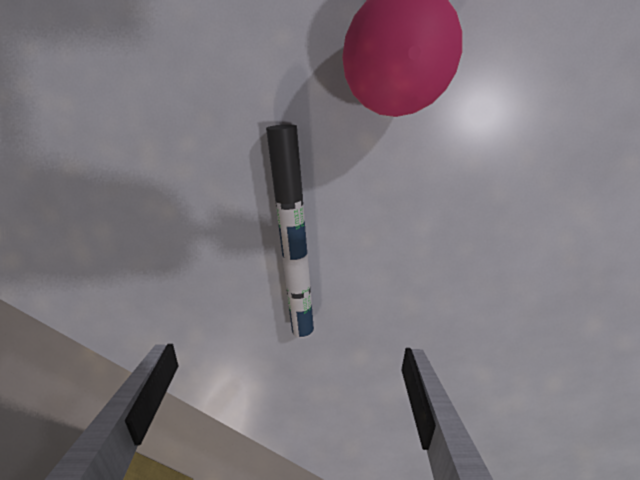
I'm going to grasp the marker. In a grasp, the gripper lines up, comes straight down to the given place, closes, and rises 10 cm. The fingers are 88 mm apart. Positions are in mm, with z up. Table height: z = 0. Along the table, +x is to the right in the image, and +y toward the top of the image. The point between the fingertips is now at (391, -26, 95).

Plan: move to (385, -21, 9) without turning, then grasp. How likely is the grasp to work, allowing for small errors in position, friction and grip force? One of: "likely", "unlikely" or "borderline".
borderline

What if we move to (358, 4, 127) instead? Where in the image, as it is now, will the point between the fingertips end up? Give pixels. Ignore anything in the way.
(147, 367)

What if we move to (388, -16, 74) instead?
(285, 301)

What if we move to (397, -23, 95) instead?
(306, 350)

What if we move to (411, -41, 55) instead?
(336, 317)
